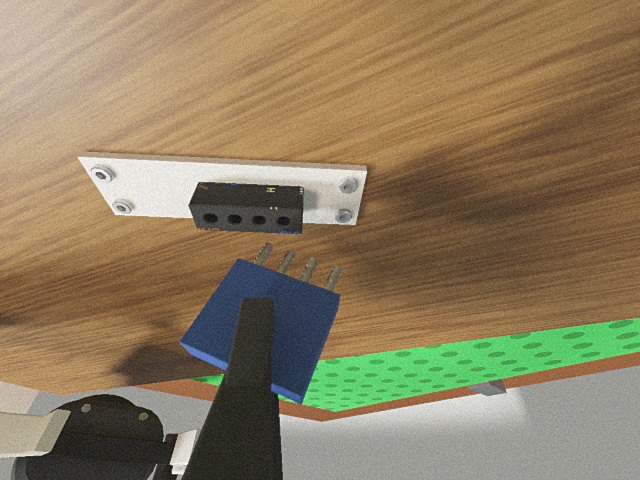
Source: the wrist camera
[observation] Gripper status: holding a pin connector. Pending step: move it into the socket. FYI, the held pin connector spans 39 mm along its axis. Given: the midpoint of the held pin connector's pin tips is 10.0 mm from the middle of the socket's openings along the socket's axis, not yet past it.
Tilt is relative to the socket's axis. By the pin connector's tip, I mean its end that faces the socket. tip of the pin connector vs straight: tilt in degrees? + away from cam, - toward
-6°
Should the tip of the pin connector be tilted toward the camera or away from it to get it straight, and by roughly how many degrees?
Away from the camera, 6°
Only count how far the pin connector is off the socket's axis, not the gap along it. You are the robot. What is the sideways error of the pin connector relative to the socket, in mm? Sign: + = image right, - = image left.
+19.3 mm
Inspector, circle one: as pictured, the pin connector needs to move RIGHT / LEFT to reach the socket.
Left
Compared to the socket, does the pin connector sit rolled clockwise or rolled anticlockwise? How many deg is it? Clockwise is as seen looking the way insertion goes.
1° anticlockwise
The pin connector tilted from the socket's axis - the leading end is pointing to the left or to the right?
right
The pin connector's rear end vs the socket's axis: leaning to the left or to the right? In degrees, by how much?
20° left
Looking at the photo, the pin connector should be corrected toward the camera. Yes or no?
Yes
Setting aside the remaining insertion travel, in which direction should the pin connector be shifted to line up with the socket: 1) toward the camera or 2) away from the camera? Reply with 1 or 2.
1
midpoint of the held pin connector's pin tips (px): (302, 256)
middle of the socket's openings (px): (247, 220)
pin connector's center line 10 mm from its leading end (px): (289, 281)
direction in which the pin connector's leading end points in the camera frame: [0.37, -0.72, 0.59]
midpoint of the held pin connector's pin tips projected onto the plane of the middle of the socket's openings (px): (303, 233)
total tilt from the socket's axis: 21°
